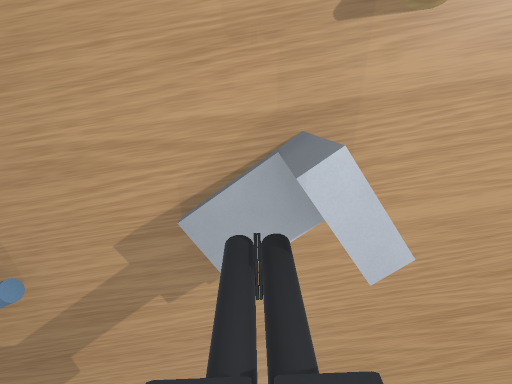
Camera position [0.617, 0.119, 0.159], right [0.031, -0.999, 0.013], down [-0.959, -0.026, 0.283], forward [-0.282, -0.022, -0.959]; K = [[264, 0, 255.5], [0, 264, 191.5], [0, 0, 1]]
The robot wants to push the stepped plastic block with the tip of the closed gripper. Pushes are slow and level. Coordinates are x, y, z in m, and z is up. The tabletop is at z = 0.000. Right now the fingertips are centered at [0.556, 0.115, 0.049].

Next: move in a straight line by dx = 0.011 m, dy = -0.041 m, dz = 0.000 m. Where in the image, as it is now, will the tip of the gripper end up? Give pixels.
[348, 230]

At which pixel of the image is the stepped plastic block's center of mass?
[295, 202]

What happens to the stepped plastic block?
It slides, and turns counterclockwise by about 15° (seen from above).
